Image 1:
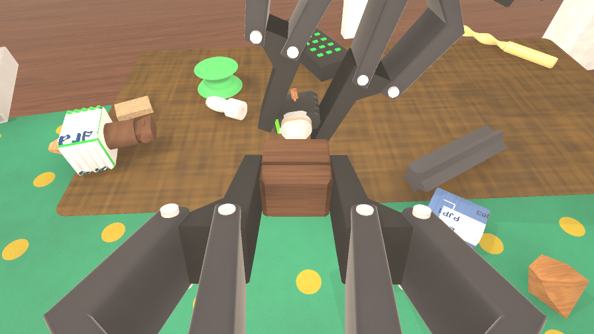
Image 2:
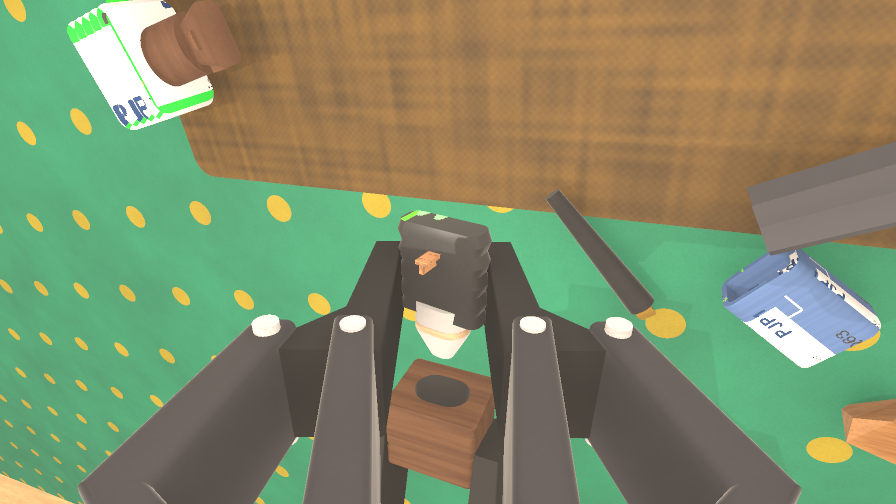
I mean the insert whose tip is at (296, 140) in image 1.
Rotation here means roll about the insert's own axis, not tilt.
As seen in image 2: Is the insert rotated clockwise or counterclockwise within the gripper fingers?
Clockwise

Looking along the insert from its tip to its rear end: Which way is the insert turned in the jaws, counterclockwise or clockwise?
Counterclockwise

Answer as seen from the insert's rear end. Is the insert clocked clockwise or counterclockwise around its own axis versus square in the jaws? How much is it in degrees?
Clockwise, 31.6°

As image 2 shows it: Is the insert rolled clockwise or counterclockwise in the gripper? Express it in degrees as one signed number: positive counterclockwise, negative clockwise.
-31.6
